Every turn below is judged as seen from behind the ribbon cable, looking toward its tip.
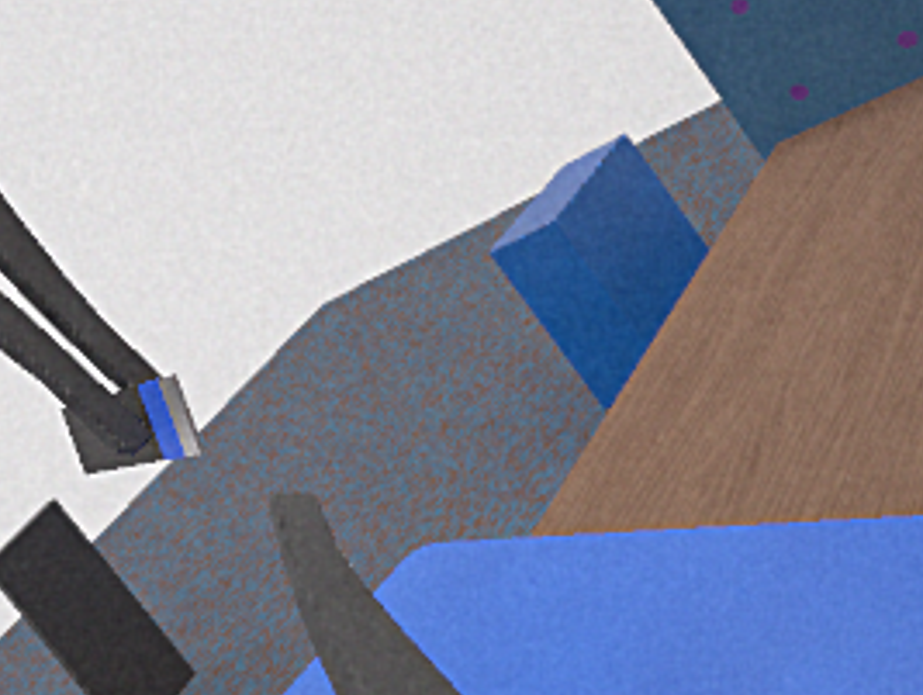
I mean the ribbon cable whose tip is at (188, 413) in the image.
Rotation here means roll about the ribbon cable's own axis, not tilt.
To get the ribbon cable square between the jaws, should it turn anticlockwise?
No

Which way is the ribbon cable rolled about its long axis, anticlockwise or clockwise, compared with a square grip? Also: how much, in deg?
Anticlockwise, 18°
